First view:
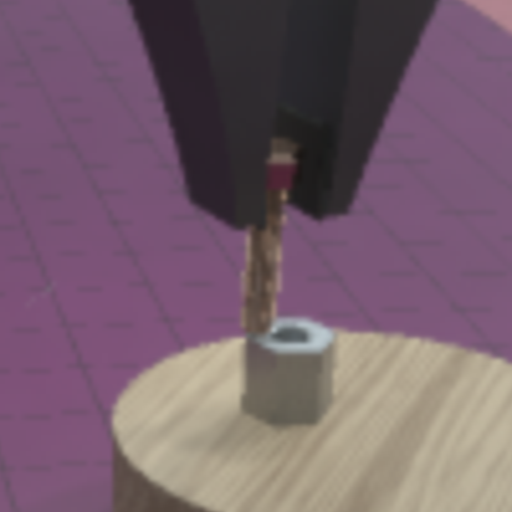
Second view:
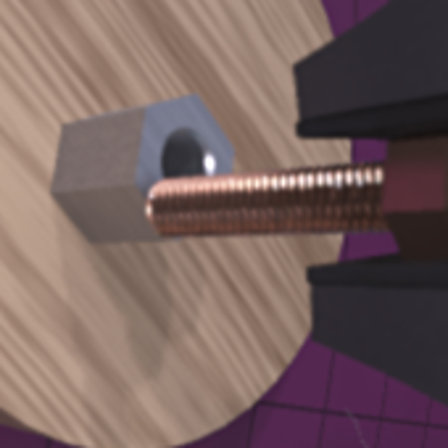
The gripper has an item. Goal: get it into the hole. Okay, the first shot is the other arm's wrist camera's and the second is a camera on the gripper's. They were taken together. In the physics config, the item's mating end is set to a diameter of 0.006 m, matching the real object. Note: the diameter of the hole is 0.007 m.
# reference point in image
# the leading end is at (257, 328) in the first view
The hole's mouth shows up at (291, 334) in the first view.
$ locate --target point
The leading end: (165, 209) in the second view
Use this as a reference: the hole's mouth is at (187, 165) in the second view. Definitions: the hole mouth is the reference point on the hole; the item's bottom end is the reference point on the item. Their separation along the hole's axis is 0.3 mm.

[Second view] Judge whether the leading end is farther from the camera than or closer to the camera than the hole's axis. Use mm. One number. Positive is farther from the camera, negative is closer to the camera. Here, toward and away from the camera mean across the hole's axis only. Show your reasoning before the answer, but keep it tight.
The second view: leading end at (165, 209), hole at (187, 165)
The first view: leading end at (257, 328), hole at (291, 334)
Let g be the gap along the axis, d the offset away from the second view's camera, and s the offset downward in the second view
s ≈ 4.1 mm
In the second view it looks -2.8 mm out along the axis: 0.72 g + 0.69 d - 0.02 s = -2.8
In the first view it looks 0.8 mm out along the axis: 0.93 g - 0.31 d - 0.21 s = 0.8
Solving: g = 0.4 mm, d = -4.3 mm
Answer: -4.3
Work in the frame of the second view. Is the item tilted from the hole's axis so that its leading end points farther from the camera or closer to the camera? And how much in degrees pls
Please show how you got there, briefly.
If it were straight, the item would be seen about 45° from end-on
It's seen about 48° from end-on
Its back end leans 48 - 45 = 3° farther from the camera, so its leading end points closer to the camera
Answer: Closer, 3°
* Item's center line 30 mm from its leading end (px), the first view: (271, 164)
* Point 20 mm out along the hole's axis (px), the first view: (298, 223)
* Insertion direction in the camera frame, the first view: [-0.07, 0.86, 0.50]
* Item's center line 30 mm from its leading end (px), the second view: (439, 193)
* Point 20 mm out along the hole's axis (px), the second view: (346, 146)
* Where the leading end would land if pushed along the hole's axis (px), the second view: (163, 209)
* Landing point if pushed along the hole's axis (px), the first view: (257, 329)
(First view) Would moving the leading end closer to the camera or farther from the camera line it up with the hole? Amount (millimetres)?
Closer, 1.3 mm
